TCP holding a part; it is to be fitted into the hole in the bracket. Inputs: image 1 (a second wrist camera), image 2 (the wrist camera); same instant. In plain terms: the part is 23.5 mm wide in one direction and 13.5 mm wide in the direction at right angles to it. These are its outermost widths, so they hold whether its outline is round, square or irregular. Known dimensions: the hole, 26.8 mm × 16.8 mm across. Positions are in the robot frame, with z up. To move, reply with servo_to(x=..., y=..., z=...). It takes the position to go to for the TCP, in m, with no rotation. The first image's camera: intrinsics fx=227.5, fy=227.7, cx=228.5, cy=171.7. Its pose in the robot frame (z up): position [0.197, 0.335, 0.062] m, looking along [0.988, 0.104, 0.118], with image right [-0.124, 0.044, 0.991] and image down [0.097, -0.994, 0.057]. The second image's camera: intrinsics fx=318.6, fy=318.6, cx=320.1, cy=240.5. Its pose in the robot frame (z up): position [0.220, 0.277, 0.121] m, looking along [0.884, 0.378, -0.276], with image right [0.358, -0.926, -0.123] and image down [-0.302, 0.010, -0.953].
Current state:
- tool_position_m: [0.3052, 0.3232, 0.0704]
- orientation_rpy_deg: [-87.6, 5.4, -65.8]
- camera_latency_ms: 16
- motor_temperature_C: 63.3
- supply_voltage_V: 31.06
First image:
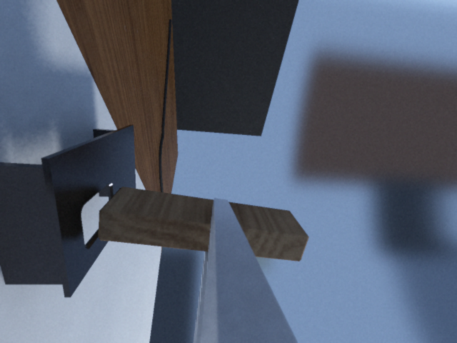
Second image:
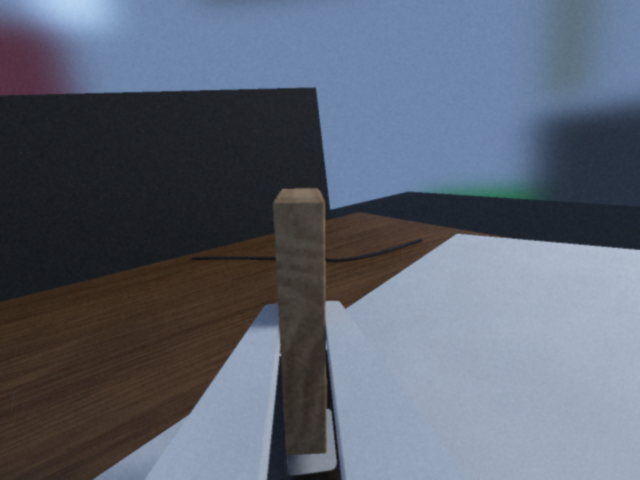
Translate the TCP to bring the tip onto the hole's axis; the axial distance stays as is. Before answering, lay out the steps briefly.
Now at [0.3052, 0.3232, 0.0704]
Move by [0.0005, -0.0010, 0.0000]
x: 0.3052 + 0.0005 = 0.3057
y: 0.3232 - 0.0010 = 0.3222
z: 0.0704 + 0.0000 = 0.0704
=> servo_to(x=0.3057, y=0.3222, z=0.0704)
